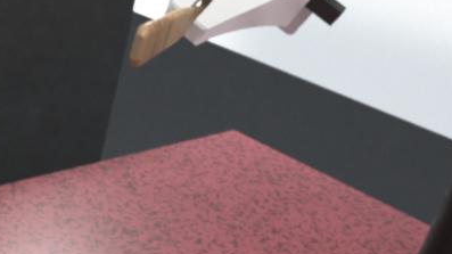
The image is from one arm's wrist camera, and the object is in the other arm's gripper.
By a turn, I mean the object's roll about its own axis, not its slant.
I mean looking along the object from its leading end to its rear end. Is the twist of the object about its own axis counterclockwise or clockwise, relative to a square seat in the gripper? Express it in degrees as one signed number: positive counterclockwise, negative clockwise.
19.8
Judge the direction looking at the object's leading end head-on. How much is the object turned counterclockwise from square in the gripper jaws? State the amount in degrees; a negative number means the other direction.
19.8
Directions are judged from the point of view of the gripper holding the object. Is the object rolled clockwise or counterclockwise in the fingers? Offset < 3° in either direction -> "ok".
Clockwise
